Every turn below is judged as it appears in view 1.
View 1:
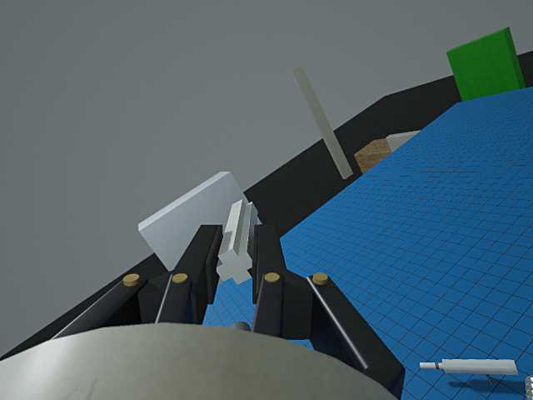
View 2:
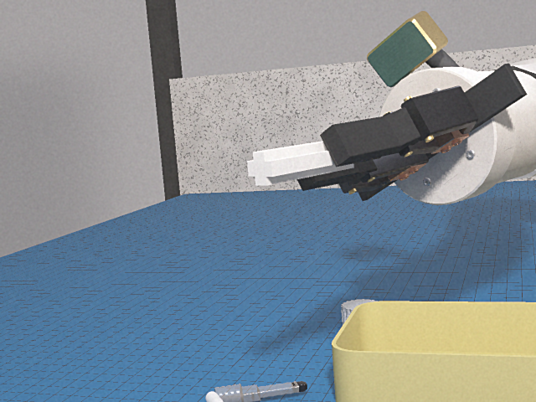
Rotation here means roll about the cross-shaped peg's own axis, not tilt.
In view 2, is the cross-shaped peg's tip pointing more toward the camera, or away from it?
Toward

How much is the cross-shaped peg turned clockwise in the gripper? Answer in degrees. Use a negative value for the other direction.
-29

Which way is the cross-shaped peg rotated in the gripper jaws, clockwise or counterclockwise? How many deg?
29° counterclockwise
